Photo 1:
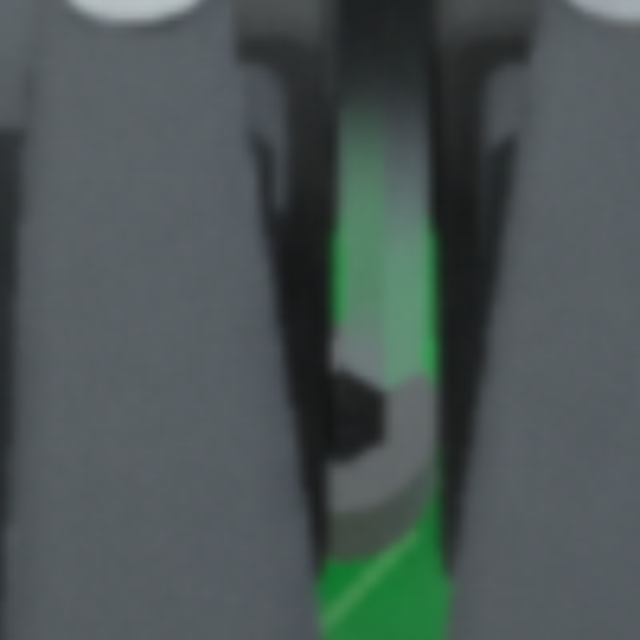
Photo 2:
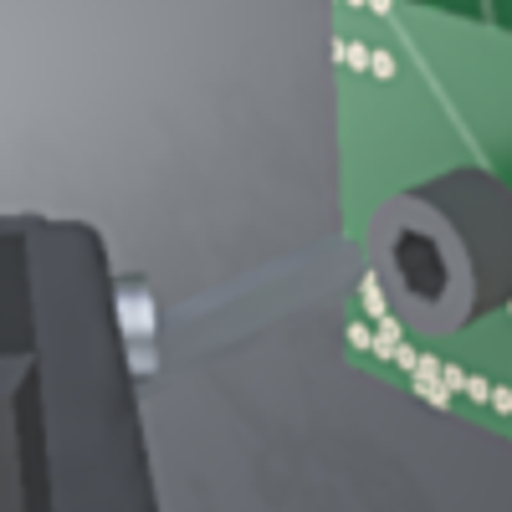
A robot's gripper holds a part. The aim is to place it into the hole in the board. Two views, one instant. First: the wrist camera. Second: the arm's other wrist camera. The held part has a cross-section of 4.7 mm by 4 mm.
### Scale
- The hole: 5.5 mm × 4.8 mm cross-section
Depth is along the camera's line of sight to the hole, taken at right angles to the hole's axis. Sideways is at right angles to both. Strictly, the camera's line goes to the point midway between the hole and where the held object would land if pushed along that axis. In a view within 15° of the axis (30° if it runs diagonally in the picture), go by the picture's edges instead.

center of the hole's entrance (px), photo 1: (341, 414)
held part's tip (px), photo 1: (385, 349)
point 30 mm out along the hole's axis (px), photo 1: (335, 133)
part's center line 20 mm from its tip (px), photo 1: (384, 166)
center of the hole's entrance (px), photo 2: (418, 266)
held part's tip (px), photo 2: (348, 261)
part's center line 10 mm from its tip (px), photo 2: (240, 313)
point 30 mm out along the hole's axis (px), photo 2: (82, 425)
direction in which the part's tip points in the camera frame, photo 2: [0.81, -0.28, 0.51]
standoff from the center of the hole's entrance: 6 mm
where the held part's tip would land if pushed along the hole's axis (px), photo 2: (410, 232)
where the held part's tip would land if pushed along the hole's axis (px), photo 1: (385, 401)
